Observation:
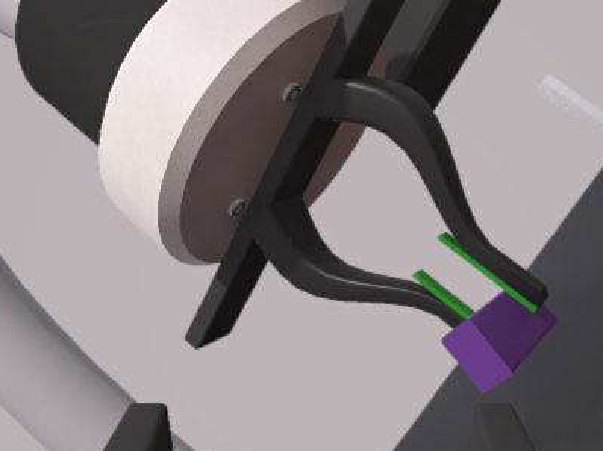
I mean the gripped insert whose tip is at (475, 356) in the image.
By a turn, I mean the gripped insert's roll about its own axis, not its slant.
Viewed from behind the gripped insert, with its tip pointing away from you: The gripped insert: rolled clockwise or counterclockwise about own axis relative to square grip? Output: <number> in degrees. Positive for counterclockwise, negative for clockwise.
14
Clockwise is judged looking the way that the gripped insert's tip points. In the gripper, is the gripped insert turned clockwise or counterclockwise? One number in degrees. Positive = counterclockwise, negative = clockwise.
14
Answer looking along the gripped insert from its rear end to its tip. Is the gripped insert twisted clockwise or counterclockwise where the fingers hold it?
Counterclockwise
